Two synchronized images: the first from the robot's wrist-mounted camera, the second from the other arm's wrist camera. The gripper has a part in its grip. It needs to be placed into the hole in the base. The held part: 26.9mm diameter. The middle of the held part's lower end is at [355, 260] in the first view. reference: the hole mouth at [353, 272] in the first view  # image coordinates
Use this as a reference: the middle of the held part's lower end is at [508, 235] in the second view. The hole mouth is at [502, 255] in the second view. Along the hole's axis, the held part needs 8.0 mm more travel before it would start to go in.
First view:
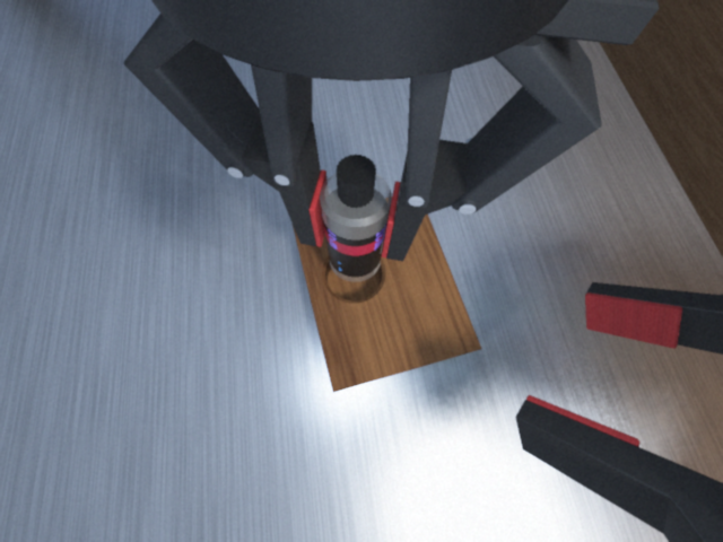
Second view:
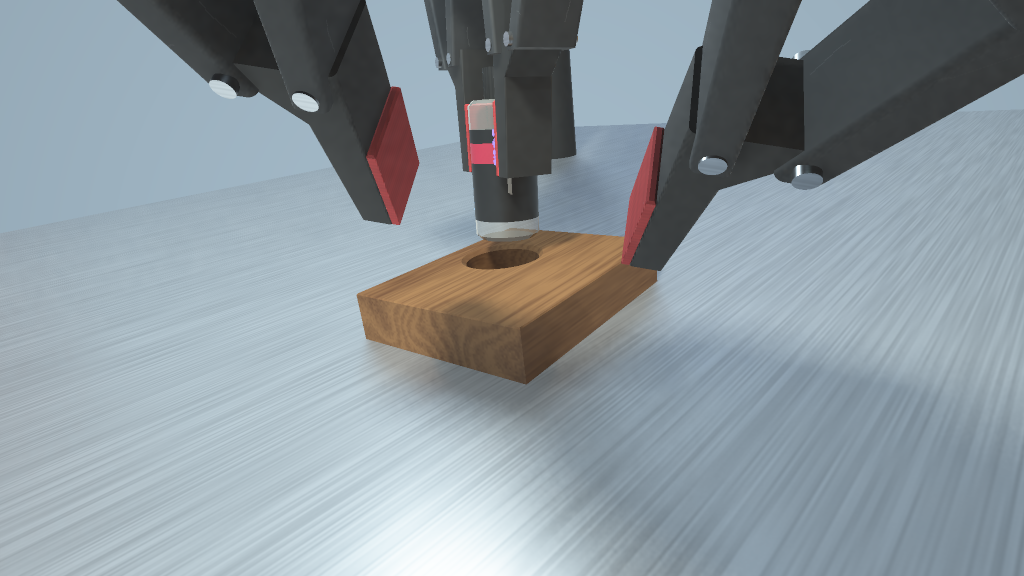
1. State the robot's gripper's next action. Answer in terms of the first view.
Swing the part's top 5° toward the viewer, pivoting on its leading end. Move the part 4.0 mm toward the viewer. Then guide it straight in.
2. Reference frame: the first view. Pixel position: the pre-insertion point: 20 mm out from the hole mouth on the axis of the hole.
[354, 258]
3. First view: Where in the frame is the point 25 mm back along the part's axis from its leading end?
[355, 235]
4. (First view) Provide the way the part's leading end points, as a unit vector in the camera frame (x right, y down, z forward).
[0.00, 0.40, 0.92]
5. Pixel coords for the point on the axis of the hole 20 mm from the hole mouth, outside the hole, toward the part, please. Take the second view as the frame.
[496, 210]
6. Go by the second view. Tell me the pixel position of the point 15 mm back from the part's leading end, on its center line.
[506, 200]
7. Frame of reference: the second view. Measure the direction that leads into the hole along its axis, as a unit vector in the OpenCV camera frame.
[0.11, 0.93, 0.34]
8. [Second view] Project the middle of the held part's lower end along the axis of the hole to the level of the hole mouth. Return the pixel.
[510, 253]
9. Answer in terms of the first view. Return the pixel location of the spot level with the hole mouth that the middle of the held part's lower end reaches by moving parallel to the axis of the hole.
[354, 265]
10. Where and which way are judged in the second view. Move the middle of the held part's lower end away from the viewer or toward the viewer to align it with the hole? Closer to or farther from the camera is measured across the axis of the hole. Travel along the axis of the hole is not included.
Toward
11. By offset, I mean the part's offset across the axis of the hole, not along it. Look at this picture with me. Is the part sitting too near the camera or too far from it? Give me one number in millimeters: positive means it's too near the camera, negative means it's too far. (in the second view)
-1.9 mm
